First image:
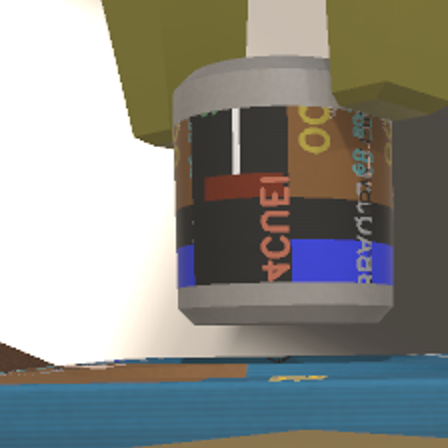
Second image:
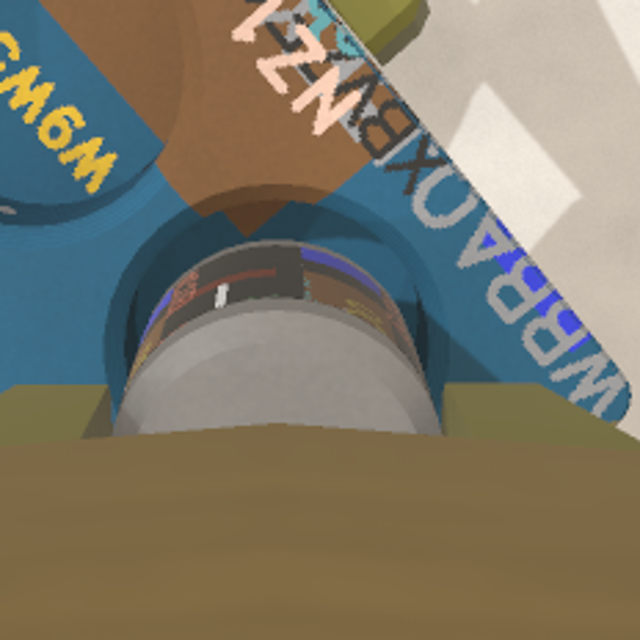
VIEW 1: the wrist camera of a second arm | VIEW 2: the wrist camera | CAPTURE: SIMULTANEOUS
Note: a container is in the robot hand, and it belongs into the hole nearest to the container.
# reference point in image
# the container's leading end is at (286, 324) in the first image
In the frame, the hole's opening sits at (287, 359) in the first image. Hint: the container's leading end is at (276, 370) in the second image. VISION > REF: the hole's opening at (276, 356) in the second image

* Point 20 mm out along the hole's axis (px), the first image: (284, 204)
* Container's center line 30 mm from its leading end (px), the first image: (282, 87)
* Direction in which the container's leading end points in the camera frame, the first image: [0.01, 1.00, 0.09]
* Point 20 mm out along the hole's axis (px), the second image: (276, 420)
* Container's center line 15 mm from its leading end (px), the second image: (276, 419)
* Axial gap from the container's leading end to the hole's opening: 5 mm
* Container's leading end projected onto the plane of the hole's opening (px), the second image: (276, 356)
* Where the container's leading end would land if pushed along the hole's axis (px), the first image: (287, 359)
